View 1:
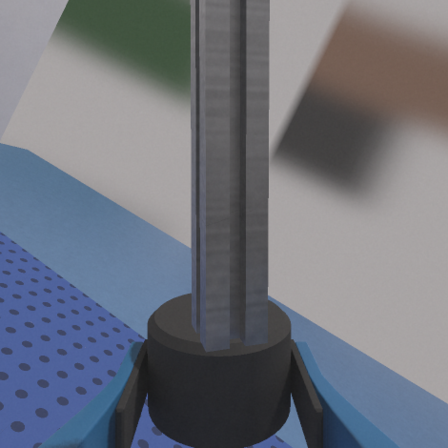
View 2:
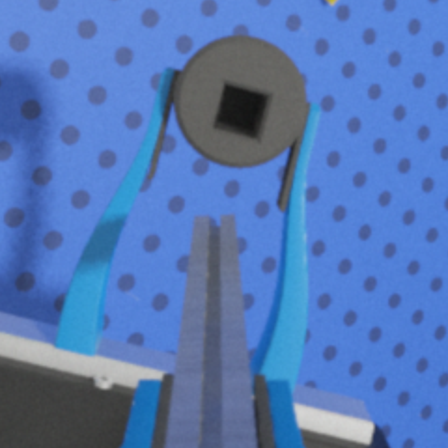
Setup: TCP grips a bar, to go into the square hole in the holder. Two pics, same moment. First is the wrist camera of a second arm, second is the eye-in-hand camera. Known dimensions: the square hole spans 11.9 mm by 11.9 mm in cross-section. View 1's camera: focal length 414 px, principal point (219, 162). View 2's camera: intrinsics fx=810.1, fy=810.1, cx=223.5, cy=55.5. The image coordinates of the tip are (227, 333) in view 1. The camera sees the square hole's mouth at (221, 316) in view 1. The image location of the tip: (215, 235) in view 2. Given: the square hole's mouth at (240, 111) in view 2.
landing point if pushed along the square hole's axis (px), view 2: (215, 225)
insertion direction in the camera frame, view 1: [0.00, 1.00, 0.04]
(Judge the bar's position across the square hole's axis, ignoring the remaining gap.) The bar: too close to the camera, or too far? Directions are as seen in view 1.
Too close
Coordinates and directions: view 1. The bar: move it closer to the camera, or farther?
Farther
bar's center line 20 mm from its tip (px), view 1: (227, 212)
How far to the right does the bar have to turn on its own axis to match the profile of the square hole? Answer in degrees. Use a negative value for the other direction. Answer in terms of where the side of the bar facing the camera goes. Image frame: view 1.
-17
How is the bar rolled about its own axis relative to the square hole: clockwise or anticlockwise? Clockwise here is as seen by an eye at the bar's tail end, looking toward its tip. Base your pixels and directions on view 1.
anticlockwise
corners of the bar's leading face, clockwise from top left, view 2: (194, 215), (235, 213), (236, 254), (196, 256)
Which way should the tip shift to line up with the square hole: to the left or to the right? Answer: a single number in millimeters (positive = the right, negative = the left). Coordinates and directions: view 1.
-1.1
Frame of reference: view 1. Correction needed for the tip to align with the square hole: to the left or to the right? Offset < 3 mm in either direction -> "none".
none
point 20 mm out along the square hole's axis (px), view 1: (221, 233)
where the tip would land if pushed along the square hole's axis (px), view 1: (227, 392)
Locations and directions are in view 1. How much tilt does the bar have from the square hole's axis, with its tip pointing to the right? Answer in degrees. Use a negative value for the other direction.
0
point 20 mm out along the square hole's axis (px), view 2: (243, 120)
